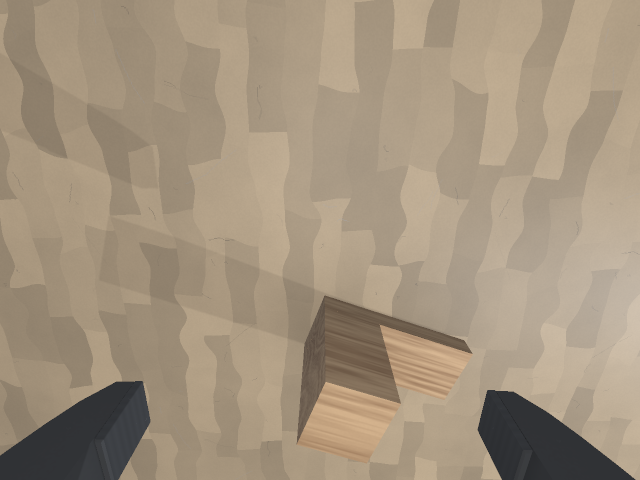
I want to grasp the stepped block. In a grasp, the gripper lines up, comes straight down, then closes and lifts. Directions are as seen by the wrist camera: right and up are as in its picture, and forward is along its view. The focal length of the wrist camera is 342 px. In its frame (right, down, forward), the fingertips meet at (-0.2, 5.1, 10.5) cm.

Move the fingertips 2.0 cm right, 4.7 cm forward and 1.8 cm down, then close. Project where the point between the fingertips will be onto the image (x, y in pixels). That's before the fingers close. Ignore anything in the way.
(361, 395)

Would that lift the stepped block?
Yes
